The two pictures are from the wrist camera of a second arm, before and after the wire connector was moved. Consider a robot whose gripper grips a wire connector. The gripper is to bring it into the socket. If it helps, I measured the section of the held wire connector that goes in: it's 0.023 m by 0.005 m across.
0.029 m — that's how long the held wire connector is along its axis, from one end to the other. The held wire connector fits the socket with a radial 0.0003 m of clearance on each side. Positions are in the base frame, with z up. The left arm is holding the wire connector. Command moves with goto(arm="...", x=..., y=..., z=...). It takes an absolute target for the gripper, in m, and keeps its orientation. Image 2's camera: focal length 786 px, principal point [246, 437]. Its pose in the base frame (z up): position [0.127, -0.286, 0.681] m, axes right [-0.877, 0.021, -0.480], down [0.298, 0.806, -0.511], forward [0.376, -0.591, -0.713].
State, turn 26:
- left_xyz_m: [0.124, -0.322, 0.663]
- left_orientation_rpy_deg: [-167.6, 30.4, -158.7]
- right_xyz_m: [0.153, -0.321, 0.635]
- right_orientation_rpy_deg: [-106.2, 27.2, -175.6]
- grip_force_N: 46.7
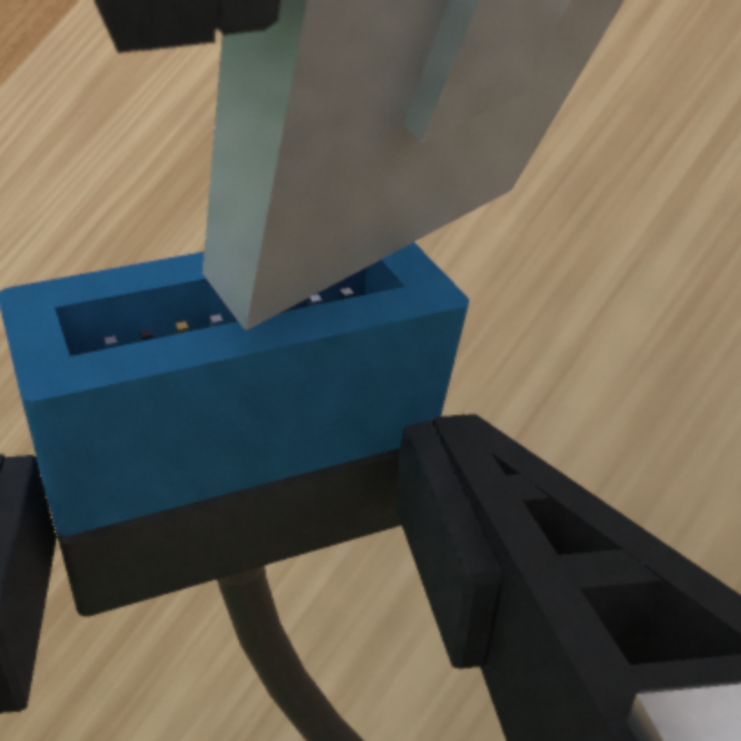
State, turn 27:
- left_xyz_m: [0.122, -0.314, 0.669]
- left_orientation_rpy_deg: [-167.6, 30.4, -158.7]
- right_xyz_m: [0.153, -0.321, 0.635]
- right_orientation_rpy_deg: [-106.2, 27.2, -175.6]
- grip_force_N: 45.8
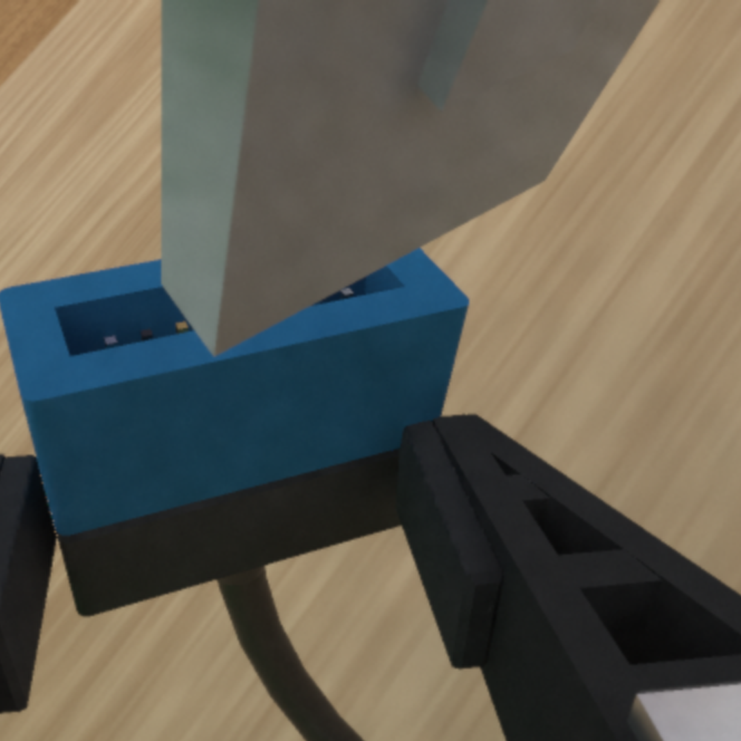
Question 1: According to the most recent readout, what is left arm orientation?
[-167.6, 30.4, -158.7]

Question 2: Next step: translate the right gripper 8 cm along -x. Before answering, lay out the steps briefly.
Now at [0.153, -0.321, 0.635]
Move by [-0.080, 0.000, 0.000]
x: 0.153 - 0.080 = 0.073
y: -0.321 + 0.000 = -0.321
z: 0.635 + 0.000 = 0.635
=> goto(arm="right", x=0.073, y=-0.321, z=0.635)
